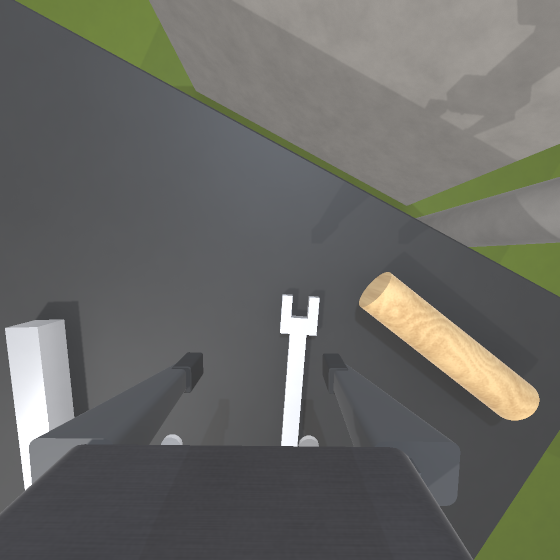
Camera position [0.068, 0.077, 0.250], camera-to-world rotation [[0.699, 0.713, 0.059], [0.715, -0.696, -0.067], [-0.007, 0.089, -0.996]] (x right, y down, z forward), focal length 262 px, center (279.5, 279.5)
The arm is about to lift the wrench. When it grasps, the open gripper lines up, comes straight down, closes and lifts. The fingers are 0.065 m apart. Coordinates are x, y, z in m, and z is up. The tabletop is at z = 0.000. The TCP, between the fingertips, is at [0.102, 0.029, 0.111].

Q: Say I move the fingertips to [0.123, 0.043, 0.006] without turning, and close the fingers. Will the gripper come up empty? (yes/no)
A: no

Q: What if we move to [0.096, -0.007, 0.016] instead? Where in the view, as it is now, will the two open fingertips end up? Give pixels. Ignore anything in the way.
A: [202, 342] and [272, 343]

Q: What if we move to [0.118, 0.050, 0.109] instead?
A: [251, 356] and [368, 357]

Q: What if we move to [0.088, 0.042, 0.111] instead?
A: [201, 328] and [321, 329]

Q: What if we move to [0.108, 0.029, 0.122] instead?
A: [204, 379] and [332, 380]

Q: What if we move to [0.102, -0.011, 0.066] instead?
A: [183, 375] and [272, 376]

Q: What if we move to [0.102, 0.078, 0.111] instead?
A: [266, 302] and [388, 302]

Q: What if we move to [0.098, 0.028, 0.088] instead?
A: [207, 344] and [310, 345]

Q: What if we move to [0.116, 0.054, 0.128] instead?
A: [249, 362] and [385, 363]
